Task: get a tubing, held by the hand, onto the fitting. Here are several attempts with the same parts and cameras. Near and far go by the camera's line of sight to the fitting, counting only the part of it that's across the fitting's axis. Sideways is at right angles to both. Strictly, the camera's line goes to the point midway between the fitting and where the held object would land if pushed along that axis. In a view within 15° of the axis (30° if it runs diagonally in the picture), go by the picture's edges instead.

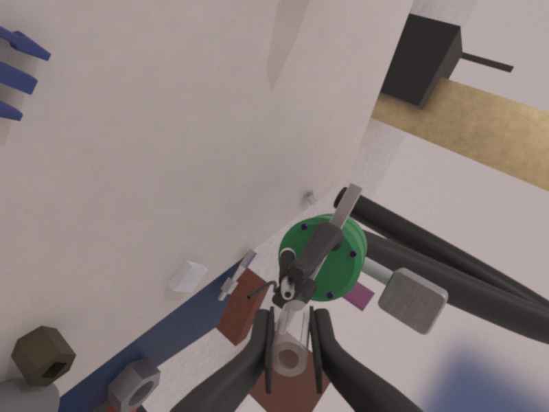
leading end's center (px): x=296, y=313

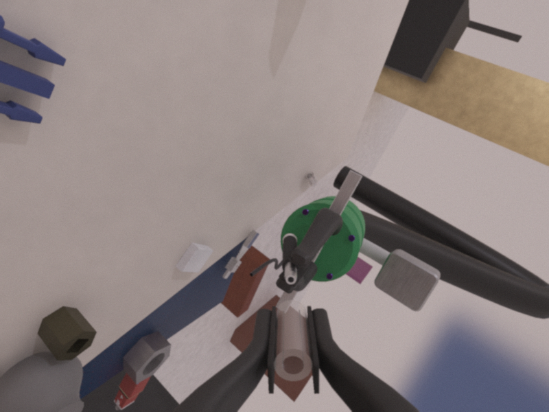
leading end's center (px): x=291, y=312

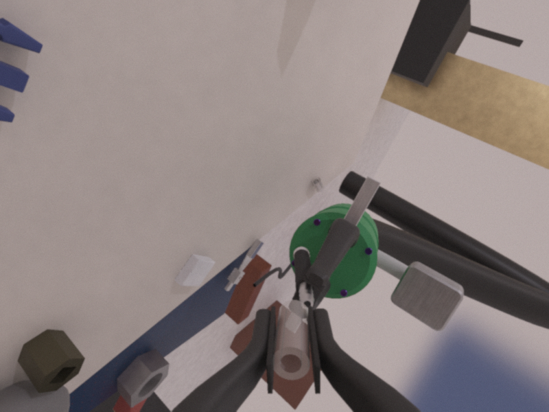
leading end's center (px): x=293, y=313

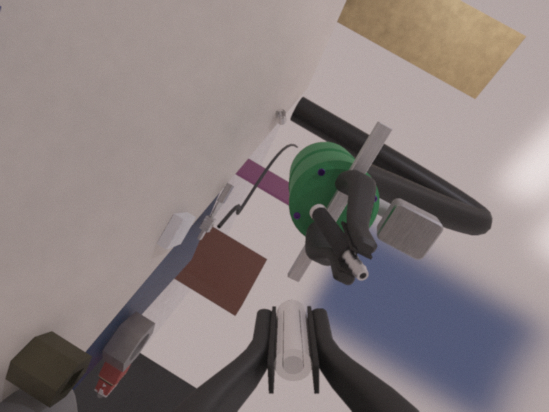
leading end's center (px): x=291, y=312

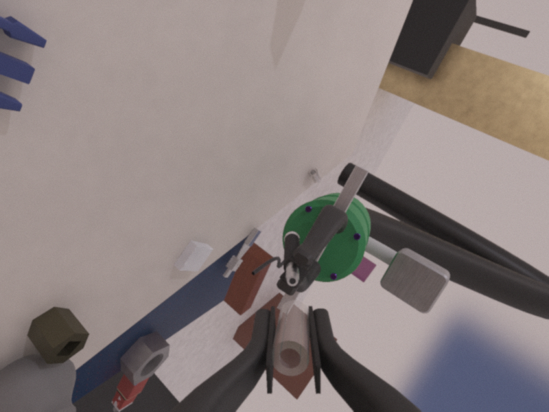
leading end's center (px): x=294, y=313

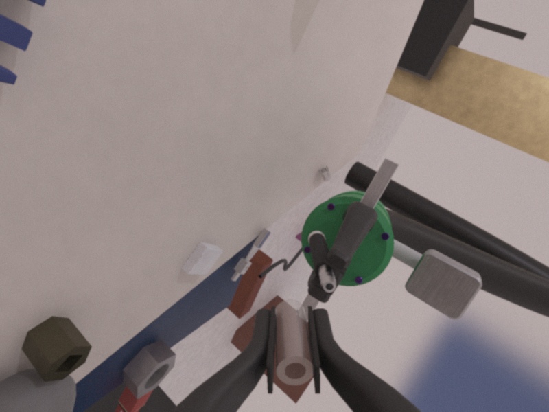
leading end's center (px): x=289, y=311
